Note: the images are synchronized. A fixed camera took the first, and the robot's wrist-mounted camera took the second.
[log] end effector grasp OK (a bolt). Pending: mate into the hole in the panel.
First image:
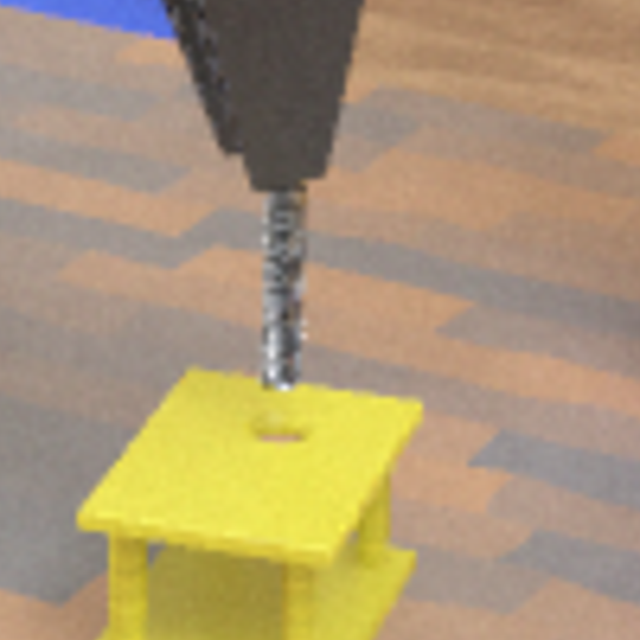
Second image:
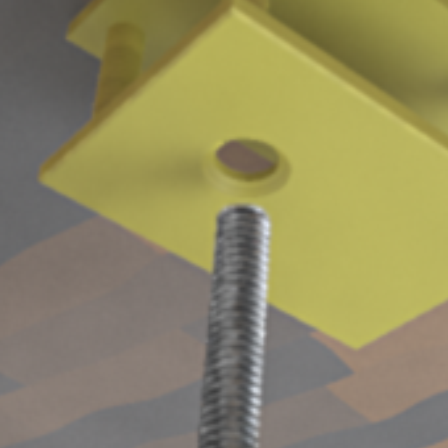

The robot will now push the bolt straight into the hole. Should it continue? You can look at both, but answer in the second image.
Yes. It's lined up and straight, so guide it straight in.
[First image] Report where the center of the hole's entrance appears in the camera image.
(279, 428)
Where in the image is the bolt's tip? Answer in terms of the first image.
(280, 383)
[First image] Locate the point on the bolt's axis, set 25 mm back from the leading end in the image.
(284, 214)
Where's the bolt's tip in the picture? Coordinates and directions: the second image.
(243, 218)
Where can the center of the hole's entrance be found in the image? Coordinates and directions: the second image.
(246, 169)
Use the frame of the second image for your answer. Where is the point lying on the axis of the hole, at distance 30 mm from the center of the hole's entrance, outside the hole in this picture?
(228, 401)
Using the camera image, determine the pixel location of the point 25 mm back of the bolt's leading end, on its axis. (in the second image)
(229, 420)
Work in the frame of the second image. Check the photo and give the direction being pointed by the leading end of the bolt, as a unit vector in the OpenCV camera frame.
[0.07, -0.81, 0.59]
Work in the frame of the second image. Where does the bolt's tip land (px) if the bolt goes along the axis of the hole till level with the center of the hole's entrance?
(247, 169)
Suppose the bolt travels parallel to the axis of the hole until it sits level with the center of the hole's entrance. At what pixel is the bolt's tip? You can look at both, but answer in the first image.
(279, 428)
